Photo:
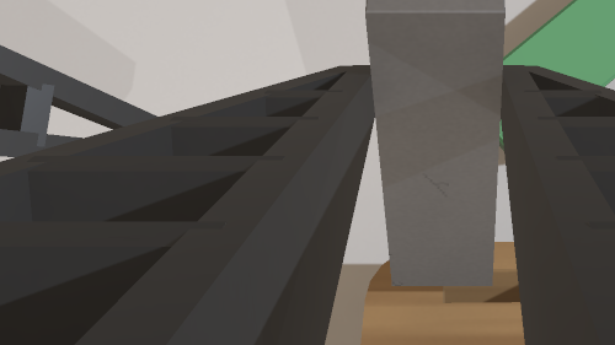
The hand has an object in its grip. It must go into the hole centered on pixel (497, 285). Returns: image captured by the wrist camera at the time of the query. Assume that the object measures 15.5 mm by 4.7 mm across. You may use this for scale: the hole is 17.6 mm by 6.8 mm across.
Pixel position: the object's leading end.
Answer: (442, 273)
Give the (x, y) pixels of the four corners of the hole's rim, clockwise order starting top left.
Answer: (443, 269), (551, 268), (554, 301), (442, 303)
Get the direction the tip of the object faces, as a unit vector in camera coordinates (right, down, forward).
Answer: [0.00, 0.68, 0.73]
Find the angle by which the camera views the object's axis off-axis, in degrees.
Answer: 30°
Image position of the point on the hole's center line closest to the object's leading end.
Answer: (498, 262)
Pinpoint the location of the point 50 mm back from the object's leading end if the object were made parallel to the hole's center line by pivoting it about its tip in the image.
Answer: (431, 12)
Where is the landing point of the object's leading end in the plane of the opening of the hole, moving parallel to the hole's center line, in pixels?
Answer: (443, 296)
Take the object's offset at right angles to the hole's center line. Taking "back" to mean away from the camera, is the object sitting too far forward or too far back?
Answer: too far forward
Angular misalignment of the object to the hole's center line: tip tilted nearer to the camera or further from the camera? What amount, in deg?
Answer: further, 9°
